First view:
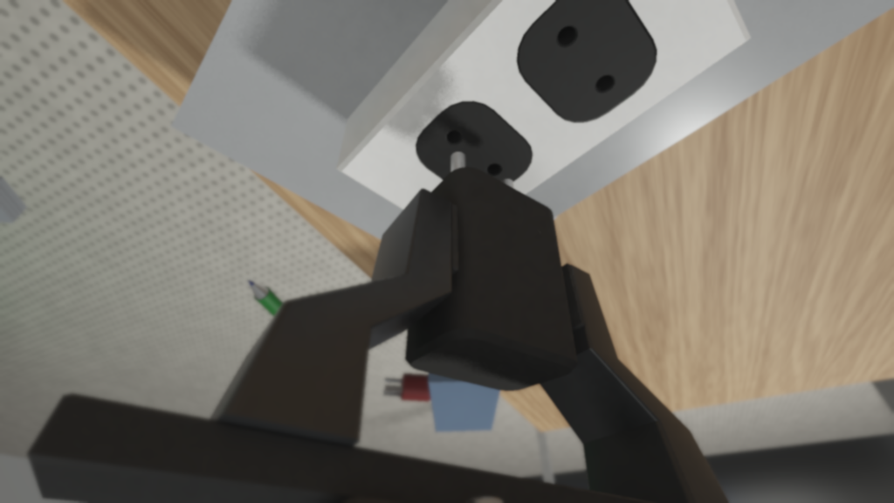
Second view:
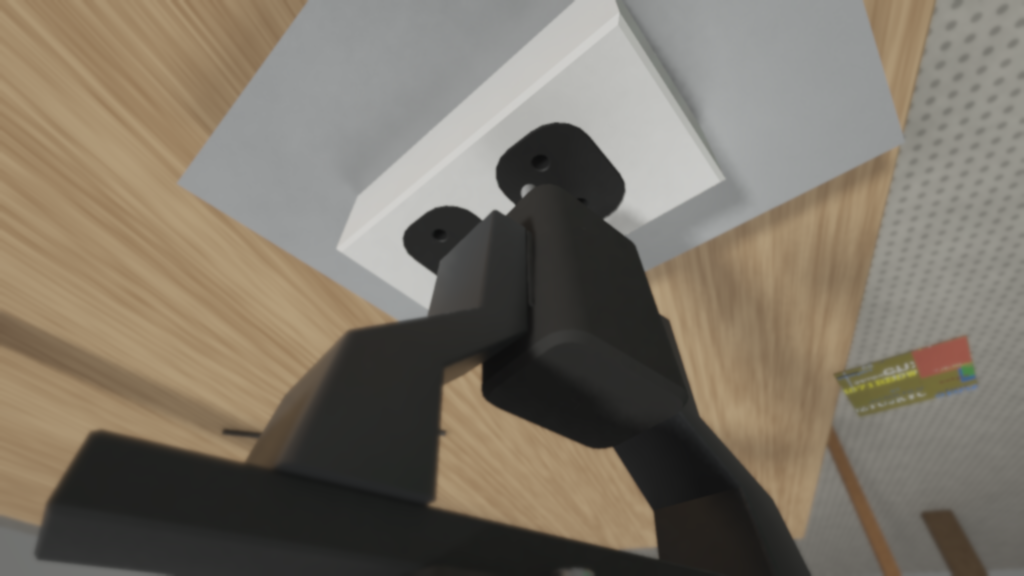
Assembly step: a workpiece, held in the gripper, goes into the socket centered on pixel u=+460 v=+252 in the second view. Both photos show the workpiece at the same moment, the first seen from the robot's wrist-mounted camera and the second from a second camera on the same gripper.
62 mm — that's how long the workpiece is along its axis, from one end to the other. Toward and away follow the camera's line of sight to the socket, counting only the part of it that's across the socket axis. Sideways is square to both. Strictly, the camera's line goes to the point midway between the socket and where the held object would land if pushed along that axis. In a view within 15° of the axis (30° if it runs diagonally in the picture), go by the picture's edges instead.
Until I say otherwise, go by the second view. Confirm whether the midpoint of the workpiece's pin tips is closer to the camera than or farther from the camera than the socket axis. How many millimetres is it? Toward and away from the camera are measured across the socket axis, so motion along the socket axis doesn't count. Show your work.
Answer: The second view: tip at [555, 209], socket at [460, 252]
The first view: tip at [483, 170], socket at [586, 61]
Let g be the gap along the axis, d the offset away from the second view's camera, and s the offset to the right in the second view
s ≈ 27.8 mm
In the second view it looks -15.8 mm out along the axis: 0.69 g + 0.72 d - 0.09 s = -15.8
In the first view it looks 10.7 mm out along the axis: 0.53 g - 0.69 d - 0.49 s = 10.7
Solving: g = 9.7 mm, d = -27.8 mm
Answer: Closer, 27.8 mm

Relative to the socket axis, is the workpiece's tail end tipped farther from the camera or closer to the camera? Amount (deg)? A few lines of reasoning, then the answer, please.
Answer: Tip at [555, 209]
50 mm back along its center line: [578, 349]
If it were straight, that would be at [563, 360]
The difference has a component of 11.0 px closer to the camera
At about 2.89 px/mm, that's 11.0 / 2.89 = 3.8 mm
Its tail end leans asin(3.8 / 50) = 4° that way, so its tip points farther from the camera
Answer: Closer, 4°

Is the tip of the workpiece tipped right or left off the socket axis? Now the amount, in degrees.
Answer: Left, 3°

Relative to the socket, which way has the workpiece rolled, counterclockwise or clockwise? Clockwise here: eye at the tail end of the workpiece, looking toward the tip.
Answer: Counterclockwise

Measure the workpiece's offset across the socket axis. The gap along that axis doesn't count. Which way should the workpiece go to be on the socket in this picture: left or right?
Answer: left

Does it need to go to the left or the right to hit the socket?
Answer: left

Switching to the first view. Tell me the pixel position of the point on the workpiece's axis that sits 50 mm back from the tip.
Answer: [489, 317]

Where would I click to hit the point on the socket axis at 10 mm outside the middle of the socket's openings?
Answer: [596, 80]

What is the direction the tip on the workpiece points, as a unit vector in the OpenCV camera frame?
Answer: [0.03, -0.82, 0.57]

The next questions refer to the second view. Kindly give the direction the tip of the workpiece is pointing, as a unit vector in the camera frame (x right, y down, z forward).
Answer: [-0.02, -0.69, 0.73]

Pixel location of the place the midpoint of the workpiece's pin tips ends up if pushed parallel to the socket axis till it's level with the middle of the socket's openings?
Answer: [554, 188]

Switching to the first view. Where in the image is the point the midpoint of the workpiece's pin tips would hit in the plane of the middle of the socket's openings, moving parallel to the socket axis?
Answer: [480, 150]
